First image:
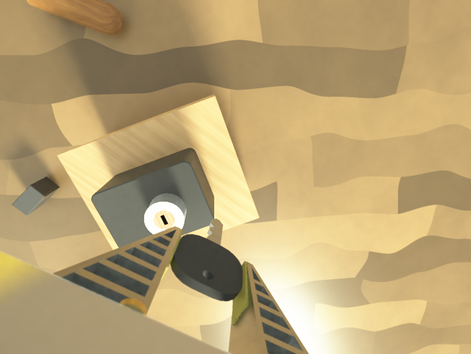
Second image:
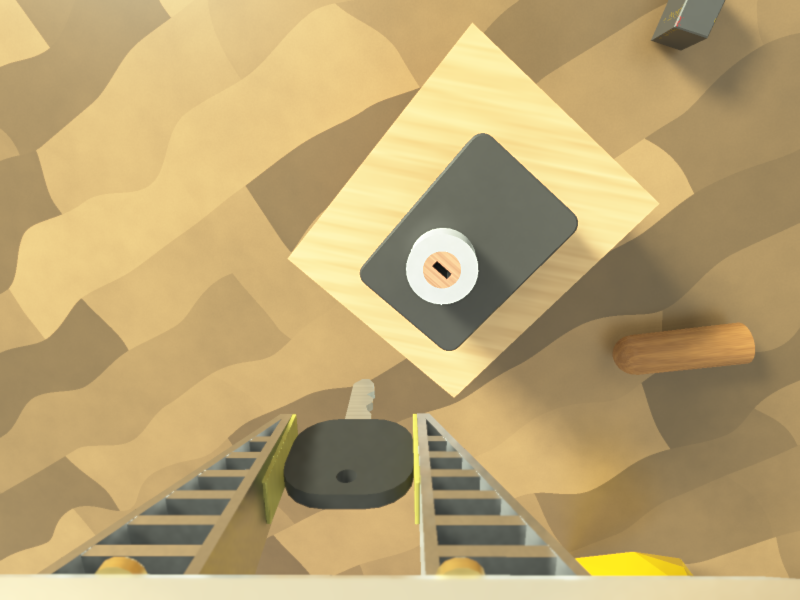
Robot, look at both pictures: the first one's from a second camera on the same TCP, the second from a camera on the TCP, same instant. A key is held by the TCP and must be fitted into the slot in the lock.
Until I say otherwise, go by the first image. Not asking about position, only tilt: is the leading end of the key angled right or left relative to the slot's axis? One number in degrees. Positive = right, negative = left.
6
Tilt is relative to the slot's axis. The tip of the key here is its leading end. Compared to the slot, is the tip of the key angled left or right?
Right.
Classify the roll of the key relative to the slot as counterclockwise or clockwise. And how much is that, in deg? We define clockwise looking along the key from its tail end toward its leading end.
counterclockwise, 41 degrees
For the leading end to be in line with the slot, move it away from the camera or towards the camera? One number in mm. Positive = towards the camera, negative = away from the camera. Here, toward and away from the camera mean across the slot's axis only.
-19.3
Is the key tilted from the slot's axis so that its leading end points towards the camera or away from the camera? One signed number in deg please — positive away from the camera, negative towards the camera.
1
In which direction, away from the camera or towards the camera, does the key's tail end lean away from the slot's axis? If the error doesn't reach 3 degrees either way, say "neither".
neither
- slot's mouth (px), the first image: [164, 219]
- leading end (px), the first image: [216, 221]
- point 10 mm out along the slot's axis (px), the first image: [161, 228]
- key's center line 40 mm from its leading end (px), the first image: [207, 273]
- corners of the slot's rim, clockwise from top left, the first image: [160, 215], [163, 214], [168, 223], [164, 225]
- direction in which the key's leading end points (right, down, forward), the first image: [0.01, -0.28, 0.96]
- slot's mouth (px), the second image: [441, 270]
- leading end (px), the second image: [365, 382]
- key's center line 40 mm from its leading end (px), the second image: [348, 473]
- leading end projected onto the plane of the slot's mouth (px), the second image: [381, 343]
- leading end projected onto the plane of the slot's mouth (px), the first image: [216, 198]
